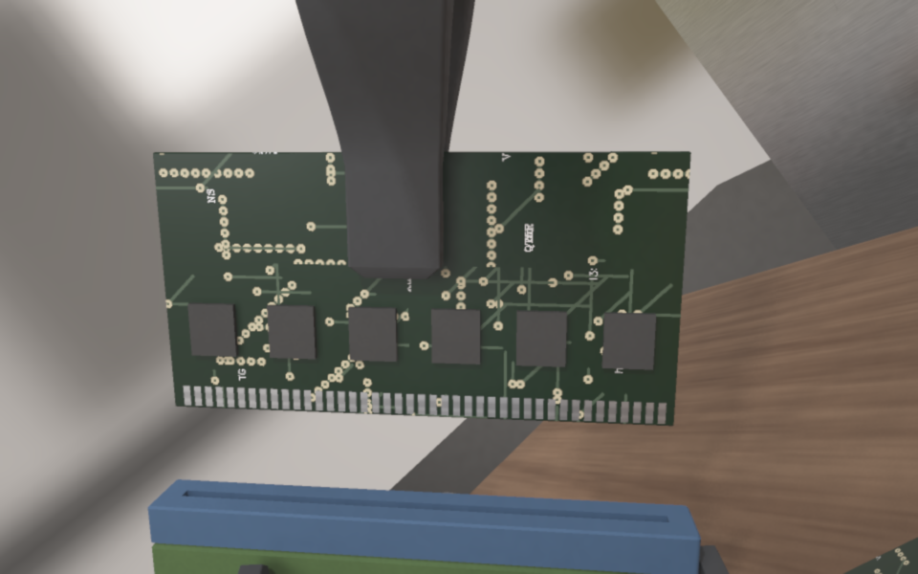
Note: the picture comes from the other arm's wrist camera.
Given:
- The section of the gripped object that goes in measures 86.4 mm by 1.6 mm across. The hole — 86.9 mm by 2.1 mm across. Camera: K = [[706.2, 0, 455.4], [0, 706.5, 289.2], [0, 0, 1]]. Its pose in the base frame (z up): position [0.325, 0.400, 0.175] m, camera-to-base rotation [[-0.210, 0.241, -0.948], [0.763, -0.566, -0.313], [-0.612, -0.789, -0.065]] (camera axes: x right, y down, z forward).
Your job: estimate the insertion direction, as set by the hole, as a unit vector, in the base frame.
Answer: [0.04, -0.62, -0.79]
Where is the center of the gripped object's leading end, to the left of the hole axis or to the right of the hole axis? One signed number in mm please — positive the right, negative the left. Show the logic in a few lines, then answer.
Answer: Leading end at (415, 414), hole at (417, 505)
Gap along the axis ≈ 17.2 mm
Pushed straight in, it lands at (417, 505)
Its miss has a component of 0.0 px to the right
Scale that way ≈ 5.64 px/mm
Offset = 0.0 / 5.64 = 0.0 mm
So: 0.0
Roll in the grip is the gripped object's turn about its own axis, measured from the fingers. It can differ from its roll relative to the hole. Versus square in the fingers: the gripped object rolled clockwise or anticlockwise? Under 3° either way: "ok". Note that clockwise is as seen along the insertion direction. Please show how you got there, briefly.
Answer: Across its leading end, its midline runs from (188, 405) to (659, 424)
Square in the fingers, that would run from (188, 405) to (659, 424)
So it's rolled about 0°
So: ok
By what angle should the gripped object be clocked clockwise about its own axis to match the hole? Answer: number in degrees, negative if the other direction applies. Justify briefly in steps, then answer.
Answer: Across its leading end, its midline runs from (188, 405) to (659, 424)
Matched to the hole, that would run from (188, 405) to (659, 424)
So it's rolled about 0°
So: 0
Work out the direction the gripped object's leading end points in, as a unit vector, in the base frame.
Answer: [0.04, -0.62, -0.79]
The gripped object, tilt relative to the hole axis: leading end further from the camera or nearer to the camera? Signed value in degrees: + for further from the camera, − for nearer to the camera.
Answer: 0
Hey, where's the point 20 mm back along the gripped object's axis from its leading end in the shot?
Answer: (413, 301)
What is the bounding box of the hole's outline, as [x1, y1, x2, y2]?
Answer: [189, 490, 659, 521]
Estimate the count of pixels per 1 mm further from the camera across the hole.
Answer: 2.8
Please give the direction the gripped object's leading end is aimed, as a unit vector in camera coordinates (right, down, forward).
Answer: [0.00, 0.98, 0.21]
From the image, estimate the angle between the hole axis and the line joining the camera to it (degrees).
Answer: 61°
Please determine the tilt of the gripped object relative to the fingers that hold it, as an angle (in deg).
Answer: 0°
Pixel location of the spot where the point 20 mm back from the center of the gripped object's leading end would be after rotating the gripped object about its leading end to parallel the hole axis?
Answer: (413, 301)
